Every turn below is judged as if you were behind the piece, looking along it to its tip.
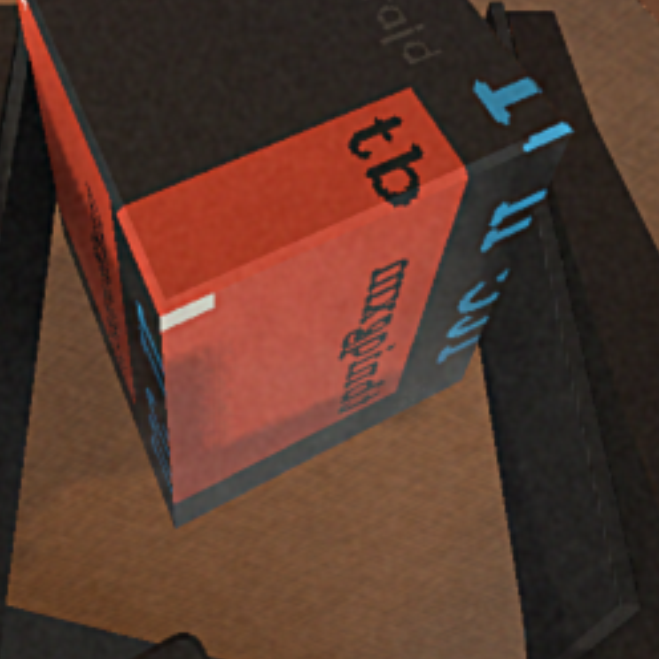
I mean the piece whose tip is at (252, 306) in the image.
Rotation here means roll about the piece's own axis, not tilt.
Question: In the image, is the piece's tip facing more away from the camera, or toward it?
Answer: away
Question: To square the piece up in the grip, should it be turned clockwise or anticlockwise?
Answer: clockwise
